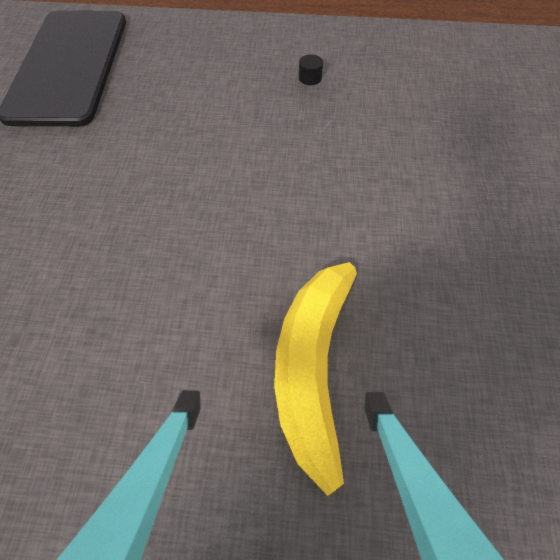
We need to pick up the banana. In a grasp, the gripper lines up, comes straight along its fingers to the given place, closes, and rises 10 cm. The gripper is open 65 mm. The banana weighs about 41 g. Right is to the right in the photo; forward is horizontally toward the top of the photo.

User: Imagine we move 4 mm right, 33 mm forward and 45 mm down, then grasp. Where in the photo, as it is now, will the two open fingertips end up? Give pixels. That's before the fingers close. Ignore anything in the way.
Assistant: (227, 361) and (352, 362)

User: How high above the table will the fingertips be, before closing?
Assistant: 7 mm

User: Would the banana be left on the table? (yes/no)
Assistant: no

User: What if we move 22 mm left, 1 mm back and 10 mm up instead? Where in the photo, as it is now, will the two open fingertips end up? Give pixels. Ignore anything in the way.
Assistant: (136, 395) and (309, 396)

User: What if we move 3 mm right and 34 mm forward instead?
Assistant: (215, 321) and (364, 322)
